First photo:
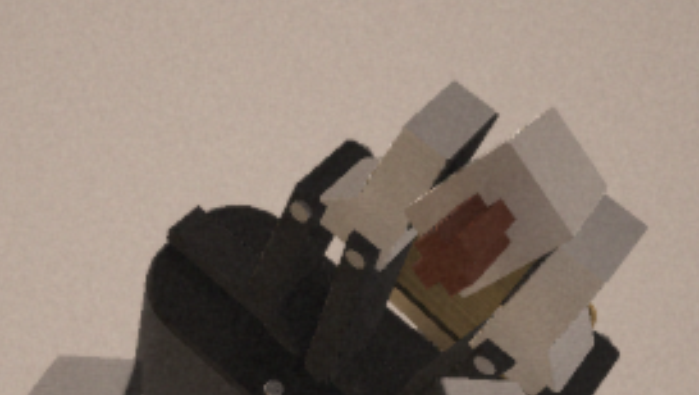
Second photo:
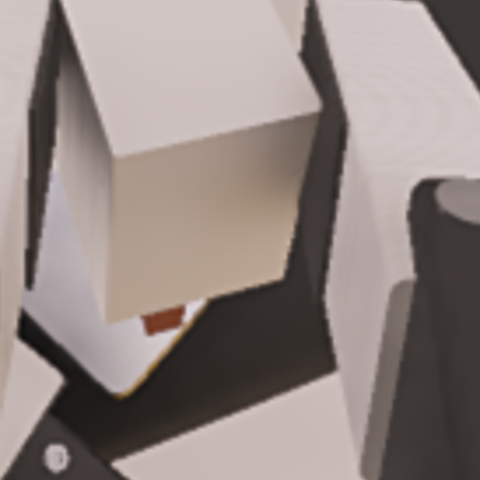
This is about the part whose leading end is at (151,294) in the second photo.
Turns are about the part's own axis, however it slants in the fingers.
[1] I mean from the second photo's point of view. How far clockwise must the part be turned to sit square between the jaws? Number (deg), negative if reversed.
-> 18.9
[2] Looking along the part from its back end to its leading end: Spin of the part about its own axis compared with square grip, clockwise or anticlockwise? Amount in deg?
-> 18.9° anticlockwise
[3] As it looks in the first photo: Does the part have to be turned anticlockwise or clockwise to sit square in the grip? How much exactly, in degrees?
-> 18.9° anticlockwise
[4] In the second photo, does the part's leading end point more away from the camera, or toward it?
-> Away
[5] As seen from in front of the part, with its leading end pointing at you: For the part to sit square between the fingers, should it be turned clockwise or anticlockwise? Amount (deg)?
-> 18.9° anticlockwise
